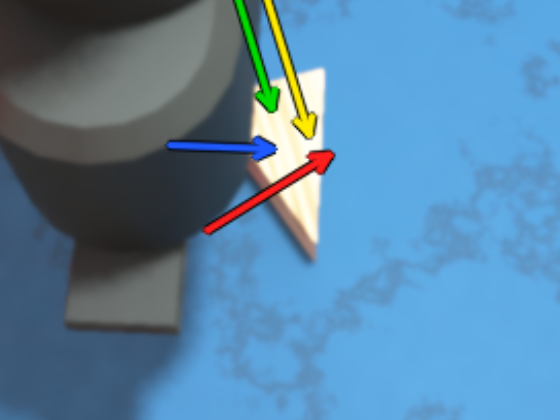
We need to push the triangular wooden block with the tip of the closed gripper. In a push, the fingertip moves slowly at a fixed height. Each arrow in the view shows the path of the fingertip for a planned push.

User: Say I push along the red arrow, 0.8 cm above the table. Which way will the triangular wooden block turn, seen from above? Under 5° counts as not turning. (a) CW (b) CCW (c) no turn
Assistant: b
